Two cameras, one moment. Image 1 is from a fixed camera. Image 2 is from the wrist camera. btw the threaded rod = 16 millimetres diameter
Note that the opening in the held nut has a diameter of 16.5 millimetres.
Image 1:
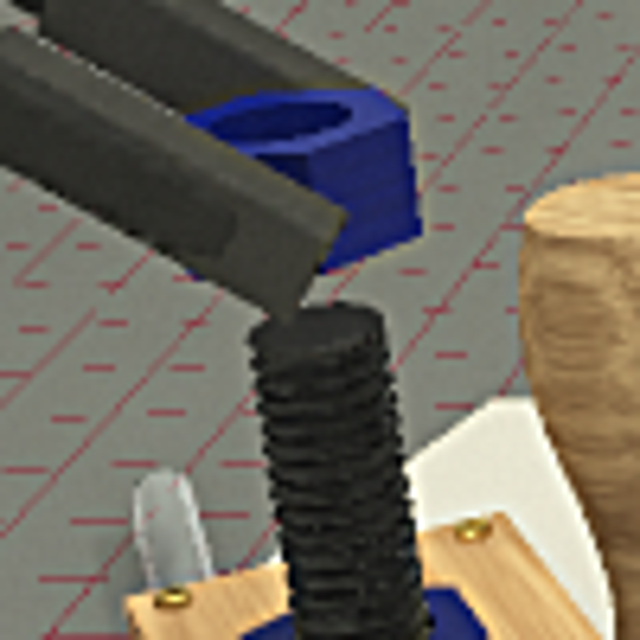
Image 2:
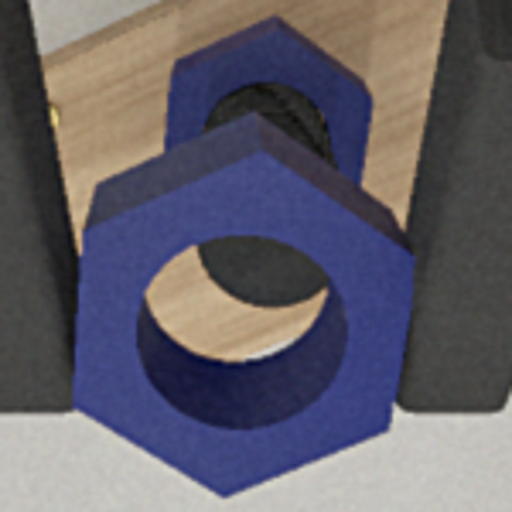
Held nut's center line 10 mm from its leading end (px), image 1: (282, 154)
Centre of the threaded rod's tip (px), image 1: (315, 325)

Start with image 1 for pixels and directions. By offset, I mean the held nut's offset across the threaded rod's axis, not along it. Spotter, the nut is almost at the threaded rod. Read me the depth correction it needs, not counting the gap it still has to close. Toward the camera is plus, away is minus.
-3.5 mm
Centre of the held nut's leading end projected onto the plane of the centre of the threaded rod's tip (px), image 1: (308, 336)

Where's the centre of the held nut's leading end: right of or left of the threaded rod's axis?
Left

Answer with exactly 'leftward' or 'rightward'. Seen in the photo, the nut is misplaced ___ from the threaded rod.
leftward
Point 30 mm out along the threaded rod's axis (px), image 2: (284, 362)
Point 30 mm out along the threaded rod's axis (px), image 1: (275, 65)
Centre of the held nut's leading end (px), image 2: (236, 275)
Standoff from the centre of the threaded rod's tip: 10.9 mm
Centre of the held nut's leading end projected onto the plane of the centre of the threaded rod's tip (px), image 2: (236, 237)

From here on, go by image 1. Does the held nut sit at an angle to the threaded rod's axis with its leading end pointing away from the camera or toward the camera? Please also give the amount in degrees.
Toward, 2 degrees
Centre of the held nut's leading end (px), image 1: (294, 242)
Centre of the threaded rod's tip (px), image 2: (273, 236)
